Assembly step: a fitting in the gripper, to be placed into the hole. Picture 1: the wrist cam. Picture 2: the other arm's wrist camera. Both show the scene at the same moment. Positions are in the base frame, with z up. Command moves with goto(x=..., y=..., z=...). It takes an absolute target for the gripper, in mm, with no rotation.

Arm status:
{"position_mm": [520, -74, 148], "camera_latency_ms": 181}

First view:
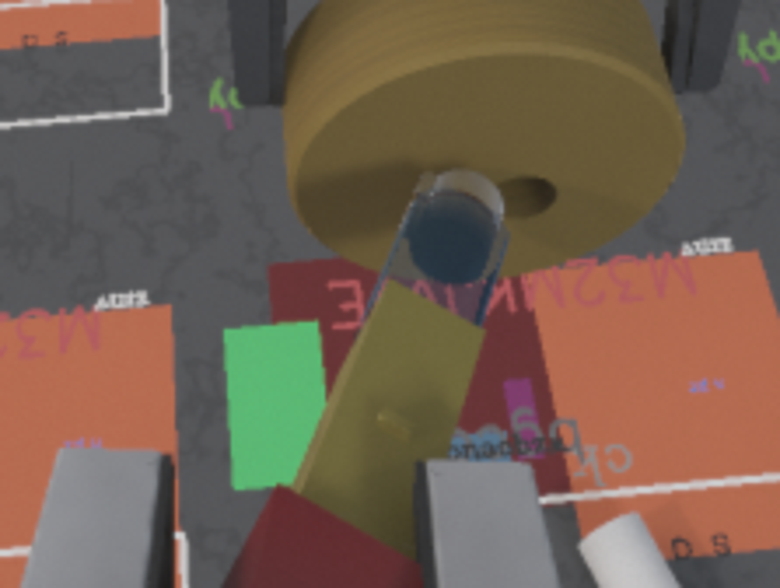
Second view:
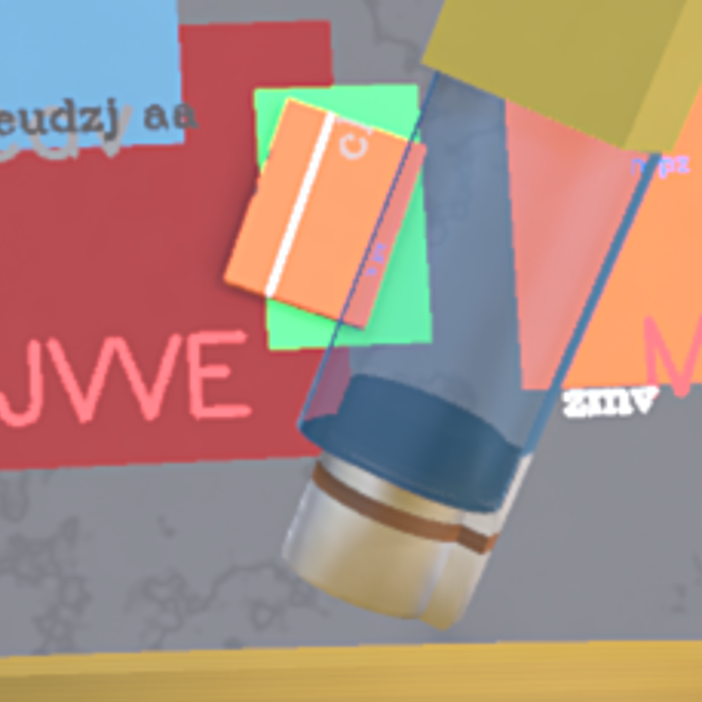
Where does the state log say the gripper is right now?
[520, -74, 148]
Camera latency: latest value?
181 ms
